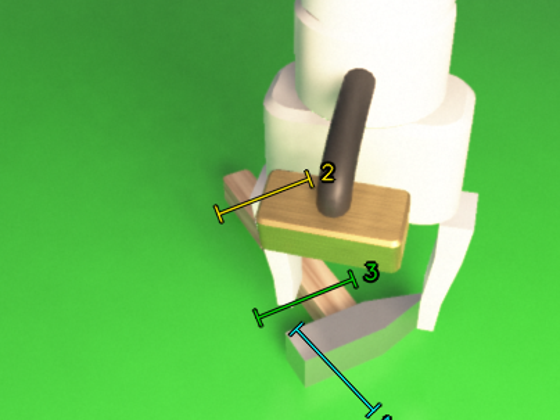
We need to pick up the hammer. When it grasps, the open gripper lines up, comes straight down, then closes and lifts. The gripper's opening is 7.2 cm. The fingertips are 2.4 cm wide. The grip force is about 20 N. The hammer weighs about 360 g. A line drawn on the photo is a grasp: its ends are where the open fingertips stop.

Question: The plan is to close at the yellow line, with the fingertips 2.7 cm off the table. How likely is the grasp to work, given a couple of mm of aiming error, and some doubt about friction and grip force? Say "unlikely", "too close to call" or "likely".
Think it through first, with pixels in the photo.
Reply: Open fingertips: (218, 214) and (309, 178)
Way in: clear.
Between the pads: nothing. They close 0.9 cm short of it.
Answer: unlikely
